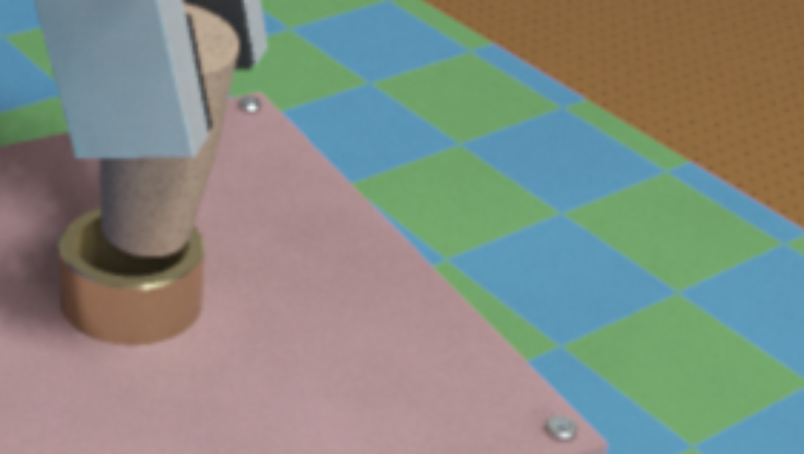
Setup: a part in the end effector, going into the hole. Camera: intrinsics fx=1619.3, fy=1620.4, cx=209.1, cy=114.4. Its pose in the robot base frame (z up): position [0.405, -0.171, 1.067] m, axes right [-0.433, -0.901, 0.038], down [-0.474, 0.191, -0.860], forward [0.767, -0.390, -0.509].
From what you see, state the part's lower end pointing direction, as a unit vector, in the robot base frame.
[0.11, 0.04, -0.99]

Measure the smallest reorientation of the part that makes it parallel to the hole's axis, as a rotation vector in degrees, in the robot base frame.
[-2, 7, 0]

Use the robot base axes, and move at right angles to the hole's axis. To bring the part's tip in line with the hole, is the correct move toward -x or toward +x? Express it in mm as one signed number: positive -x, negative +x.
-10.4

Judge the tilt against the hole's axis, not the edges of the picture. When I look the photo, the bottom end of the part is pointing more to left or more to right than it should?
left

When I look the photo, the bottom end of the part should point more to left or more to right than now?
right

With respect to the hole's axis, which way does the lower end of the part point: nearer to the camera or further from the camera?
Further

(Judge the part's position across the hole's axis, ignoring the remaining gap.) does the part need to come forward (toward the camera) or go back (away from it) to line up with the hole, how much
back, 10.4 mm

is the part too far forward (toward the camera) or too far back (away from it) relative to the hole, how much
too far forward, 10.4 mm

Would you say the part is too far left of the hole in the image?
No

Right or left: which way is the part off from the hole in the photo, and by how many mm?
Right, 2.3 mm

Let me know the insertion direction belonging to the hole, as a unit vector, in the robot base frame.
[0.00, 0.00, -1.00]
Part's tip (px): [146, 226]
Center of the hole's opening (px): [132, 243]
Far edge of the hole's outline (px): [133, 211]
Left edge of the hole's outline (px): [75, 242]
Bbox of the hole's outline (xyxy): [75, 211, 189, 277]
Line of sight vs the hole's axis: 55°
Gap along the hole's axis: 10.8 mm
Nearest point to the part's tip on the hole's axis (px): [133, 192]
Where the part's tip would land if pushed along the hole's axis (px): [145, 278]
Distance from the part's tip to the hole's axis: 10.6 mm
